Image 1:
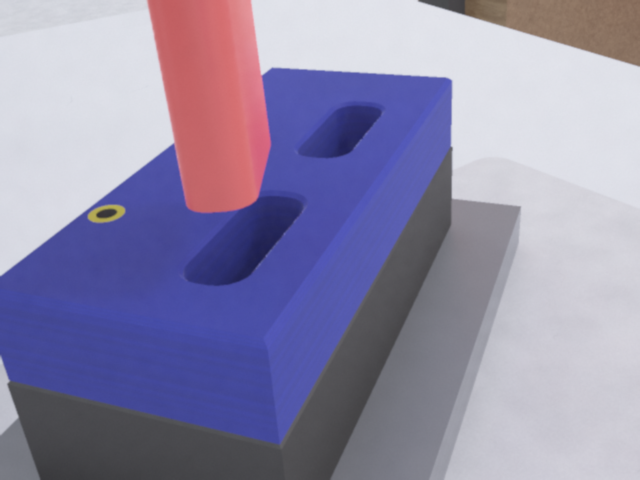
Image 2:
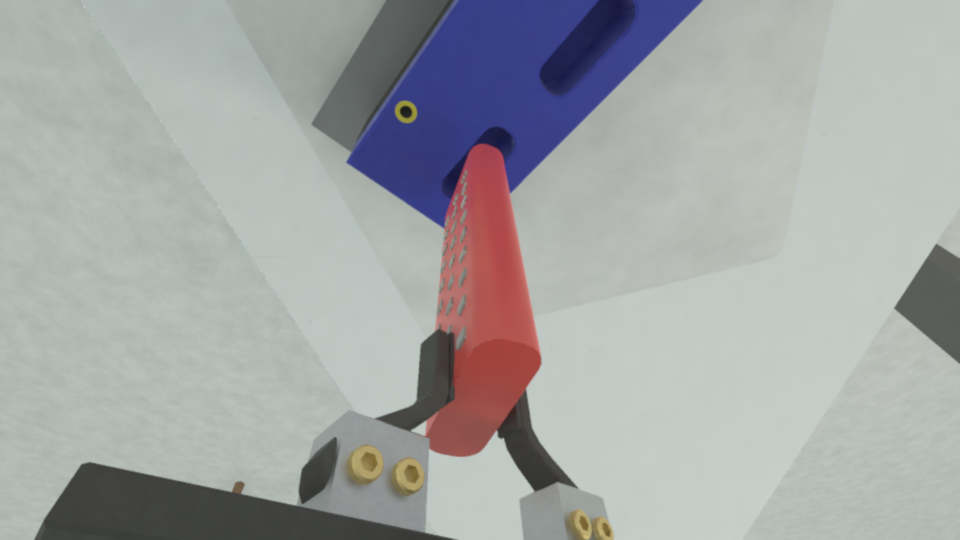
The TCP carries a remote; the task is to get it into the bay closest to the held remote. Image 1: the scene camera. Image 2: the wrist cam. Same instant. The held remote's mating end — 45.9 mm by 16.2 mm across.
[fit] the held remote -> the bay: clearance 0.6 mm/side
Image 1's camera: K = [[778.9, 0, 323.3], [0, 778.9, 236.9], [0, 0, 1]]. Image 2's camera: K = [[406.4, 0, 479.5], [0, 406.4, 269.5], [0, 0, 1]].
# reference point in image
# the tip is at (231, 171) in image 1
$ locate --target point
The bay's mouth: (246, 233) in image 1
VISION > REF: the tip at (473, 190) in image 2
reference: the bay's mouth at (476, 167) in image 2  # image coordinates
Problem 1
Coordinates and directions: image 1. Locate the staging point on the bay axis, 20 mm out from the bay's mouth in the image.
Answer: (237, 162)

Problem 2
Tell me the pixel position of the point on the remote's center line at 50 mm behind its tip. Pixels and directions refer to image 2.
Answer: (474, 245)

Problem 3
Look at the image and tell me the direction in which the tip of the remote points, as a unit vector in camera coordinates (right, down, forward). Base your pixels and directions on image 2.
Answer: [-0.02, -0.58, 0.81]

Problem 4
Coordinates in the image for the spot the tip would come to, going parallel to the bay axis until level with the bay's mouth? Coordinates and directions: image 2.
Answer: (472, 172)

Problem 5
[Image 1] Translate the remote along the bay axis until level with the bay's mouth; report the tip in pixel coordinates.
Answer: (241, 239)

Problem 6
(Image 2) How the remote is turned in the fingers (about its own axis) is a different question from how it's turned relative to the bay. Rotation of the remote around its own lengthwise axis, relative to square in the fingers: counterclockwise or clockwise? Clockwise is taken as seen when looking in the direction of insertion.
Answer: Counterclockwise

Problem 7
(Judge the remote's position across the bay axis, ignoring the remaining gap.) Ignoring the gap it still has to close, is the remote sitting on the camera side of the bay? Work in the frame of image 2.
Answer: No

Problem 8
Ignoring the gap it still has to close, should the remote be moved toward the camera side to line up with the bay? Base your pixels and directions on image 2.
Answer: Yes

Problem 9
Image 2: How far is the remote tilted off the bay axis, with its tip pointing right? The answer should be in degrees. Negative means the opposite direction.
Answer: +1

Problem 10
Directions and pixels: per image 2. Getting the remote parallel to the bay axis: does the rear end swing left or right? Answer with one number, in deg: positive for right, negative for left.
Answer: +1

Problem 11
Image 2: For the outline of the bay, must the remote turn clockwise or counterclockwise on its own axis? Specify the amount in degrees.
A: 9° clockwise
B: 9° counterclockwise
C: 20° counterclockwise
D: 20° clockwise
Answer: D

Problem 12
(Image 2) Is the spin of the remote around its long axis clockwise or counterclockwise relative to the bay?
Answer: Counterclockwise

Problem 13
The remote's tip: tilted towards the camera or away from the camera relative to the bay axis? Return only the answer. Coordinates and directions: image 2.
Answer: Away
